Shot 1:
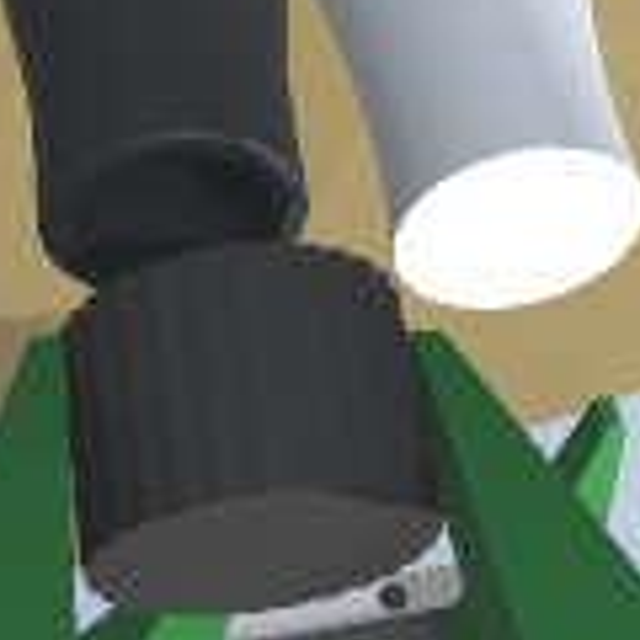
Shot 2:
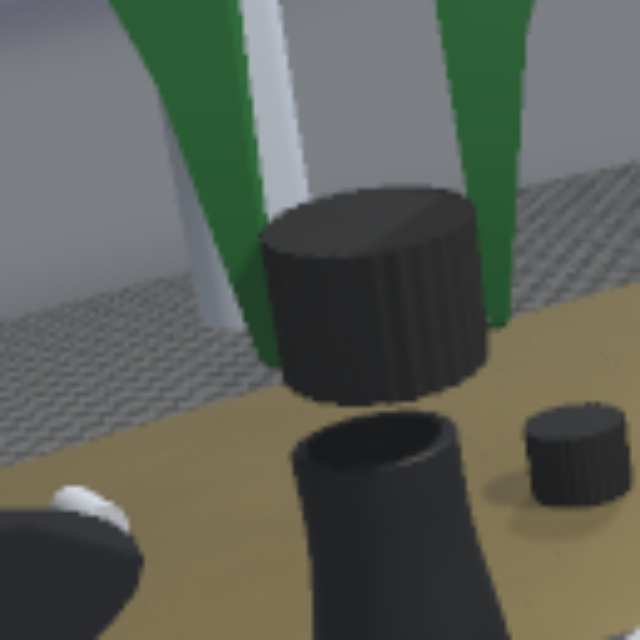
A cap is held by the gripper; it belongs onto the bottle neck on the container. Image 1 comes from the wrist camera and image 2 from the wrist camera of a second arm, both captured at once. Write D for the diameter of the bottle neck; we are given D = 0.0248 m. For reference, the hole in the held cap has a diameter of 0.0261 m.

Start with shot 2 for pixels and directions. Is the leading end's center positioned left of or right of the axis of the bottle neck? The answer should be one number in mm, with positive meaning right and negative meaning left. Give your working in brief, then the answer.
Leading end at [385, 360], bottle neck at [373, 438]
Gap along the axis ≈ 11.5 mm
Pushed straight on, it lands at [398, 435]
Its miss has a component of 25.8 px right
Scale that way ≈ 6.86 px/mm
Offset = 25.8 / 6.86 = 3.8 mm
Answer: 3.8
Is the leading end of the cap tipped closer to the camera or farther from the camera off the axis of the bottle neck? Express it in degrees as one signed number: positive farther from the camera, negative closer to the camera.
7
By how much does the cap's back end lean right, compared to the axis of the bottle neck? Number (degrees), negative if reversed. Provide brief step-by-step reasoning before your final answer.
Leading end at [385, 360]
20 mm back along its center line: [367, 228]
If it were straight, that would be at [363, 225]
The difference has a component of 4.0 px right
At about 7.23 px/mm, that's 4.0 / 7.23 = 0.6 mm
Its back end leans asin(0.6 / 20) = 2° that way, so its leading end points left
Answer: 2
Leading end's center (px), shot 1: [229, 327]
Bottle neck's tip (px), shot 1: [174, 224]
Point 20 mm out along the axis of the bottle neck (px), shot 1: [195, 411]
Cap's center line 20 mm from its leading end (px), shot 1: [262, 541]
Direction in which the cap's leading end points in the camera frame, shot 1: [-0.09, -0.82, 0.57]
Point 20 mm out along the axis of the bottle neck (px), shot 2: [349, 307]
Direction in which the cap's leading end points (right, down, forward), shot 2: [0.09, 0.88, 0.47]
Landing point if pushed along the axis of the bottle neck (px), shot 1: [215, 223]
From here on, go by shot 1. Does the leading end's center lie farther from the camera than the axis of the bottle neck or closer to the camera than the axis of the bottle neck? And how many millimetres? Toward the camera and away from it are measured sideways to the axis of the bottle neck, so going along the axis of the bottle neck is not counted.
Farther, 0.7 mm
